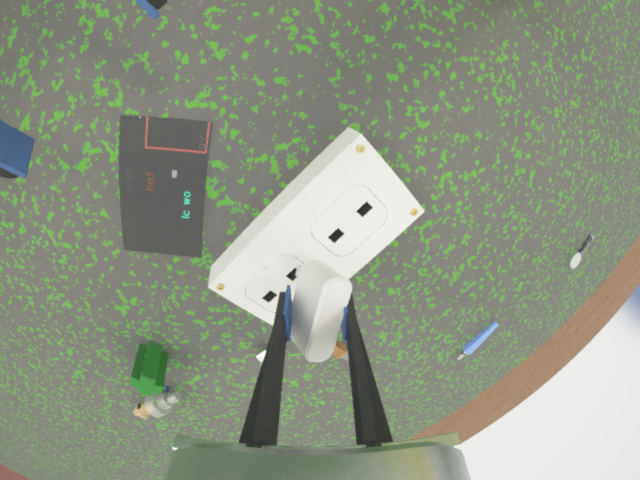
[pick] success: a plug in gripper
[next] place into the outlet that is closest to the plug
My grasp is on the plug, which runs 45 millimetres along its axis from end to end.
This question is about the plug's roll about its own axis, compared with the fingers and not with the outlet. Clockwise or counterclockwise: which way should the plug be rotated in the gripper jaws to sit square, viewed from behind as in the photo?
Counterclockwise

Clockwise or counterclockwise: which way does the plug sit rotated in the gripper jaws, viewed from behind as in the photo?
Clockwise

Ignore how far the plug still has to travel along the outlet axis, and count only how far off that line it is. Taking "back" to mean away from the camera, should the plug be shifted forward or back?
back

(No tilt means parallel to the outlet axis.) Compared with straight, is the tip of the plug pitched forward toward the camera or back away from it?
The tip is pitched back away from the camera.

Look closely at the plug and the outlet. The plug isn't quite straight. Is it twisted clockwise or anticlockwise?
anticlockwise

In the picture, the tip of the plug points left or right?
left

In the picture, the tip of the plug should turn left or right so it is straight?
right

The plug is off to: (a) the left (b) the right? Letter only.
b
